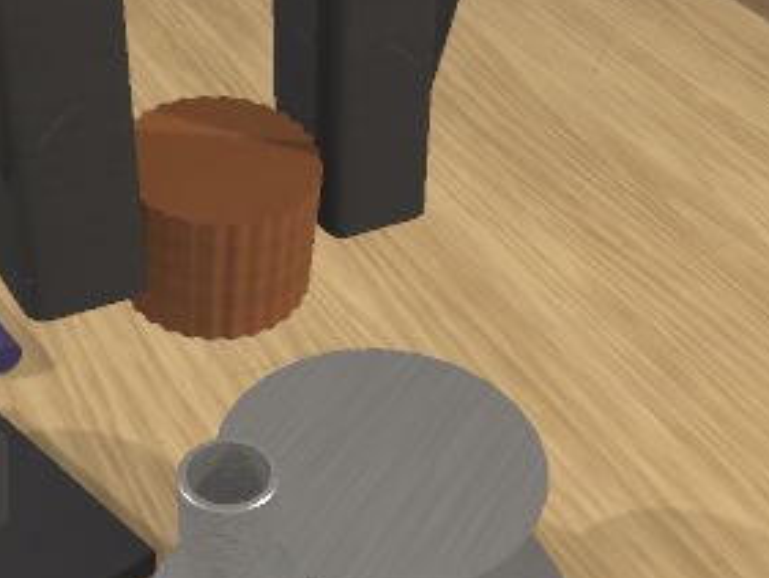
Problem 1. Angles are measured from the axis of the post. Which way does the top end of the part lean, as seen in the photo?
Right
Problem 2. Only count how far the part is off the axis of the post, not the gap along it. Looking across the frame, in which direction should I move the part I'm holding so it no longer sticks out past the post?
To the right.
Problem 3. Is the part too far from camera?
No
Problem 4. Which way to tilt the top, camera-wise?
Away from the camera.
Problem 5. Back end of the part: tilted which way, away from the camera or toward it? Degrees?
Toward the camera, 6.3°
